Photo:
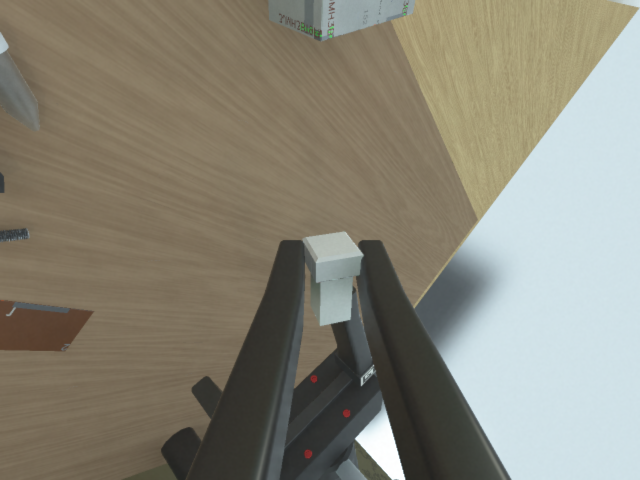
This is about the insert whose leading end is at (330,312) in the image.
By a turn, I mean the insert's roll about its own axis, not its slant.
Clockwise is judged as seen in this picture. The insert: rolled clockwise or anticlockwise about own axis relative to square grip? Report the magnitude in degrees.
anticlockwise, 17°

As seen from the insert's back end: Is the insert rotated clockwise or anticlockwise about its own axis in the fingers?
anticlockwise
